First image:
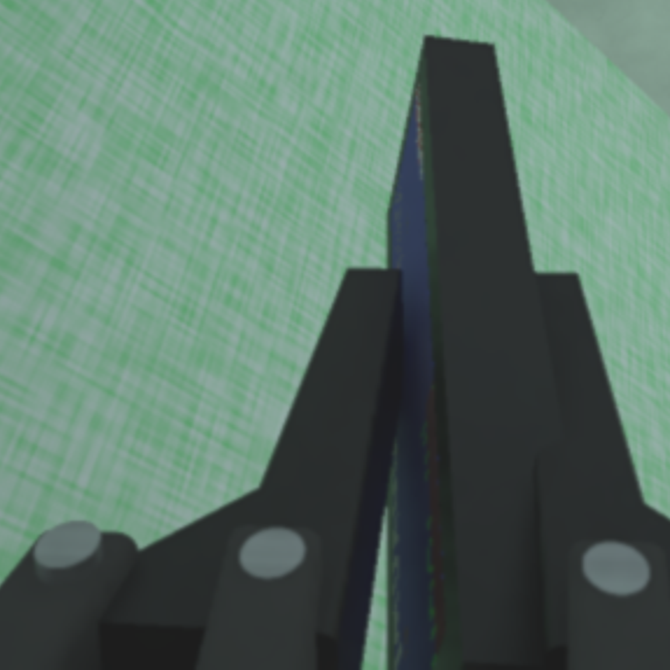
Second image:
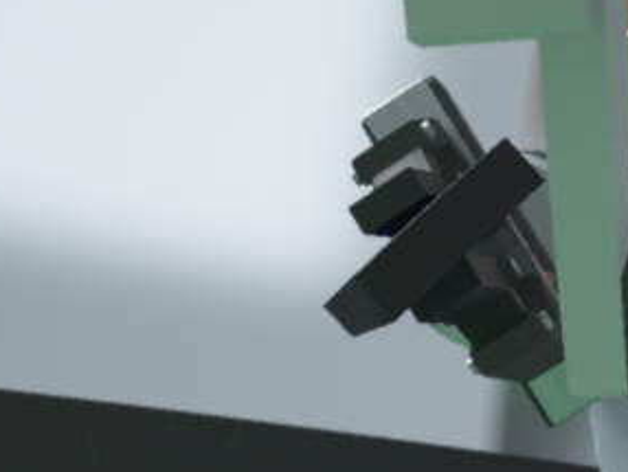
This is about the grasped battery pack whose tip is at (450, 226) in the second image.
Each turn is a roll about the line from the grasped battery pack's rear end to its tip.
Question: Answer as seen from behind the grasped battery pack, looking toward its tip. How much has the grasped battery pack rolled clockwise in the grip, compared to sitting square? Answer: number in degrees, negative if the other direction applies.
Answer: 11.8
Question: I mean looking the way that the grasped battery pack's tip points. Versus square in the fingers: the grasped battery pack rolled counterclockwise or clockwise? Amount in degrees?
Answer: Clockwise, 11.8 degrees
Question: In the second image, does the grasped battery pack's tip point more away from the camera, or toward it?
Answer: Toward
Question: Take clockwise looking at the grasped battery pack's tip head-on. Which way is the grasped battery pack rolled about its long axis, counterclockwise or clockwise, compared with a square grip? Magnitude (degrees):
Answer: Counterclockwise, 11.8 degrees
